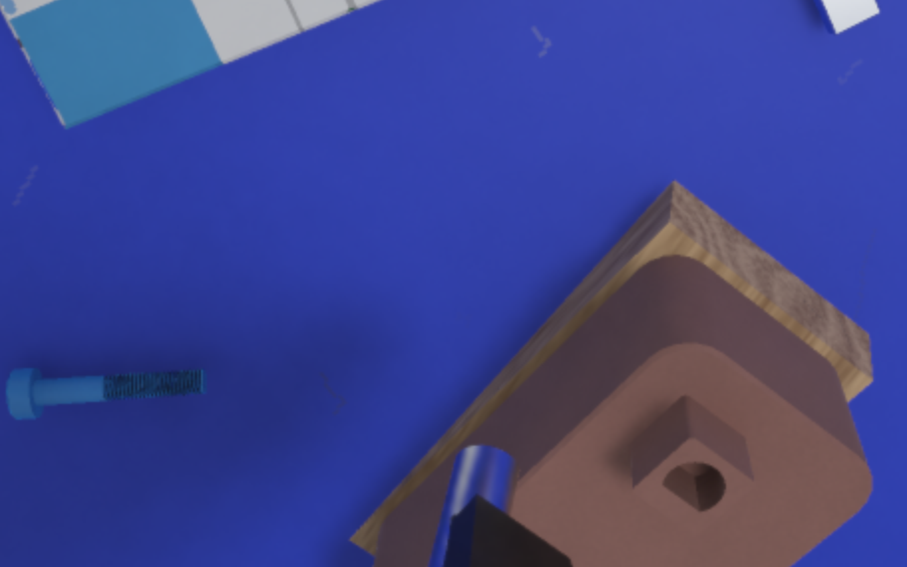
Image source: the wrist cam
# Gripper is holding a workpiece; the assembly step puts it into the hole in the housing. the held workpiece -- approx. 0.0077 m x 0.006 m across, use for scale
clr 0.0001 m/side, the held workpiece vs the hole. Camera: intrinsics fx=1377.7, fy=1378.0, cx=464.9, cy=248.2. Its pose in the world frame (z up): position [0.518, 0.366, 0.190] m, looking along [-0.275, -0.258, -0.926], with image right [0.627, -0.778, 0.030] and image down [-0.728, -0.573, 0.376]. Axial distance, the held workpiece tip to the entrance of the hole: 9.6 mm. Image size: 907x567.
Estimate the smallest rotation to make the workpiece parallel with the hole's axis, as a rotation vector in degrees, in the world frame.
[-3, 18, 0]
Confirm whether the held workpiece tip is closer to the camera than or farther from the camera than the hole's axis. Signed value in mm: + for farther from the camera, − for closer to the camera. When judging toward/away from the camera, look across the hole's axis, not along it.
-11.9
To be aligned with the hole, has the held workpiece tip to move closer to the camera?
no
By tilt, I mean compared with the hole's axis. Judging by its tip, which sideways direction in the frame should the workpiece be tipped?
Left
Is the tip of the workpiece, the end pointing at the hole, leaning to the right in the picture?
Yes
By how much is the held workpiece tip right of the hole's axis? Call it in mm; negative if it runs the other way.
-24.7
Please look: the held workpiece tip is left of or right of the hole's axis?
left
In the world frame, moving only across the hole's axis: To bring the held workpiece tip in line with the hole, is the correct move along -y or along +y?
-y
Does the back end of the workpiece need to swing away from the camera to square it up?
No
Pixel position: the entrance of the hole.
(693, 487)
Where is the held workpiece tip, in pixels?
(487, 463)
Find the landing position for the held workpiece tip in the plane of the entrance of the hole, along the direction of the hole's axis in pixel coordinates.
(491, 416)
